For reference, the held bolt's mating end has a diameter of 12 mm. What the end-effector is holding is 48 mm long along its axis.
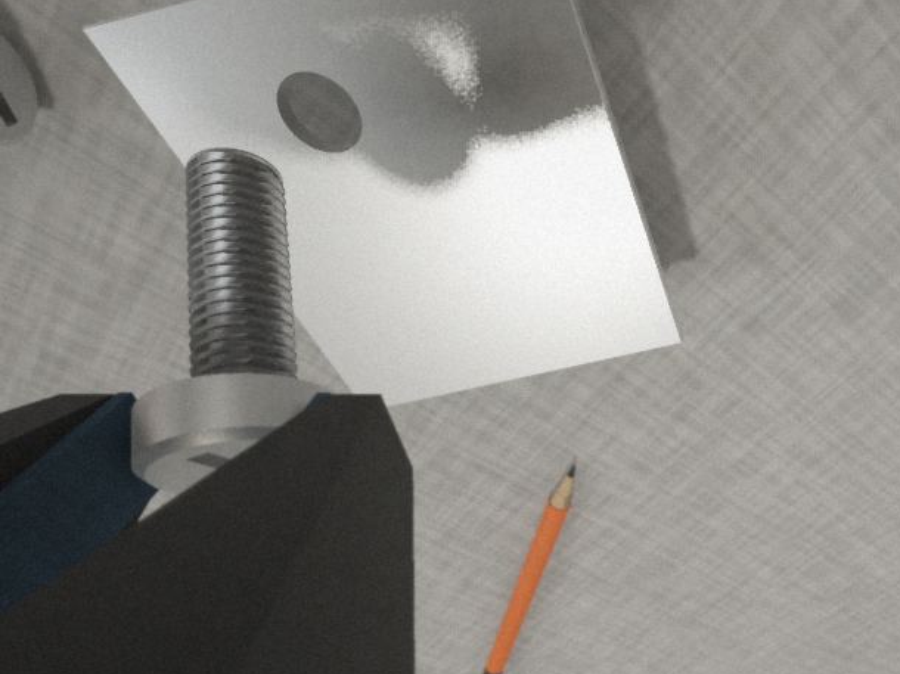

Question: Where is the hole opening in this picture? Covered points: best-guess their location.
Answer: [320, 113]
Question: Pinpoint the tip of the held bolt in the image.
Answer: [236, 174]
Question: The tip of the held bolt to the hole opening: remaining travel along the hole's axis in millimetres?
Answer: 25.5 mm
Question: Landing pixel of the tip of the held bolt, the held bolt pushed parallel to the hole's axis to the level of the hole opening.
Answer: [306, 122]
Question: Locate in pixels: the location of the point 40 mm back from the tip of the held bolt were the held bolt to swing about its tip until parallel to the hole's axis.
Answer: [52, 312]
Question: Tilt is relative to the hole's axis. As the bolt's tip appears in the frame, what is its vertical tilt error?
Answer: Tip tilted up
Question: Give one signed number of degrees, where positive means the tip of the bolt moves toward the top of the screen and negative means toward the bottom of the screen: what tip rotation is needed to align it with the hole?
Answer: -29.6
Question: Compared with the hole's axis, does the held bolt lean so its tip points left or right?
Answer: left
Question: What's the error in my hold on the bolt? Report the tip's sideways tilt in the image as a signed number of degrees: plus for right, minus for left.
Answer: -11.5°
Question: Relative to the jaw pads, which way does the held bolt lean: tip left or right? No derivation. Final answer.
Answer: left
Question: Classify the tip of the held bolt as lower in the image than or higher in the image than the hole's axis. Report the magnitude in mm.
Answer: lower, 1.4 mm
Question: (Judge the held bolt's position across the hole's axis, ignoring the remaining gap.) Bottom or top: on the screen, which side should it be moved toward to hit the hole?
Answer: top
